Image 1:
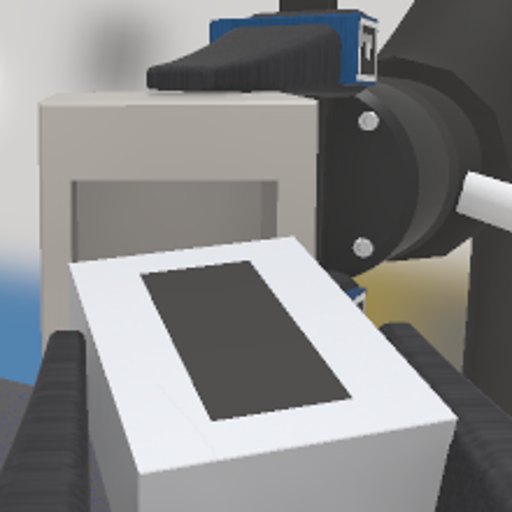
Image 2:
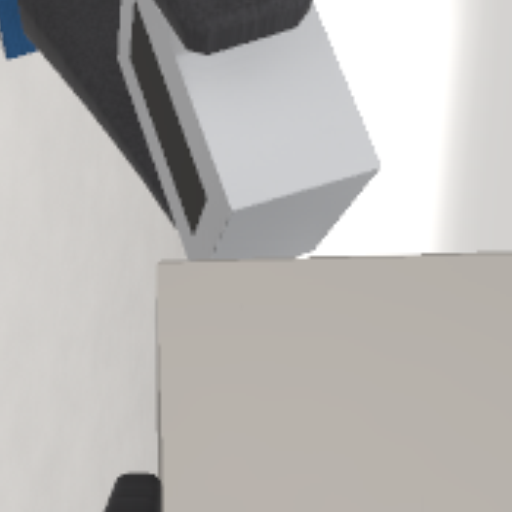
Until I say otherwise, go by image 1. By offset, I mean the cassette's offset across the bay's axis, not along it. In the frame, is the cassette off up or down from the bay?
down
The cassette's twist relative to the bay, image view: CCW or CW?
CCW
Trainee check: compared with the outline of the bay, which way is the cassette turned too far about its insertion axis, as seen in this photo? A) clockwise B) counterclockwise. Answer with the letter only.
B
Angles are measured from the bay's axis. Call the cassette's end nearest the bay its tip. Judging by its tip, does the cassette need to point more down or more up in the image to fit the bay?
down
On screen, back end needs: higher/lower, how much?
Higher, 16.5°
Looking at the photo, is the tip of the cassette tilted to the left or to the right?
To the left.
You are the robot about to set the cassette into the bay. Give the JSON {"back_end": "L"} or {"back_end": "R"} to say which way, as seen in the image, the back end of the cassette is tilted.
{"back_end": "R"}
